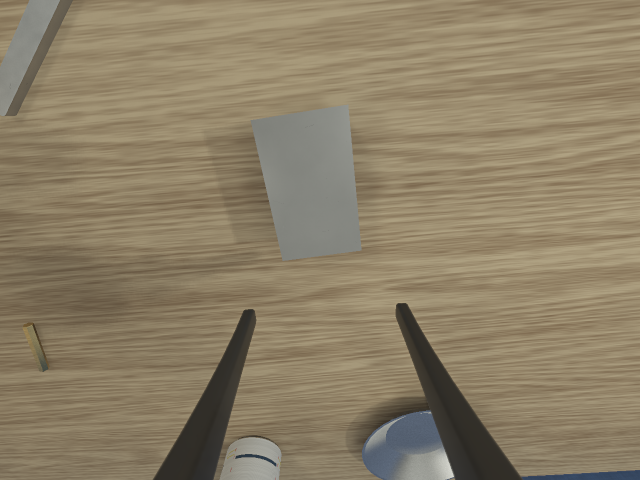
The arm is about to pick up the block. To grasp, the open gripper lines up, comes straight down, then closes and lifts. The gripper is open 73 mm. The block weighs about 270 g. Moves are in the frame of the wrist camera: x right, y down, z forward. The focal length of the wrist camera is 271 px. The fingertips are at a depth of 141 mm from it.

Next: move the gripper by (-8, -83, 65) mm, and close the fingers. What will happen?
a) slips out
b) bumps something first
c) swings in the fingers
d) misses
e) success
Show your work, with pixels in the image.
Open fingertips: (264, 182) and (360, 178)
Their height above the table: 21 mm
Way in: clear.
The fingers overlap it by 36 mm from their tips.
Width at the pads: 57 mm
Once gripped, the pads press on it about 5° from head-on.
Weight: about 270 g
Center of mass: (312, 182), 2 mm horizontally from the middle of where it's gripped
The pads can hold that.
Answer: e

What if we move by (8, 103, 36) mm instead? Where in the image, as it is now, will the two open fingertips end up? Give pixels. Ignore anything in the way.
(280, 457) and (392, 453)

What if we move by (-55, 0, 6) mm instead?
(157, 312) and (291, 307)

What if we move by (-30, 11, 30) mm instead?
(219, 319) and (335, 314)

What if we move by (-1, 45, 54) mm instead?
(272, 356) and (373, 352)
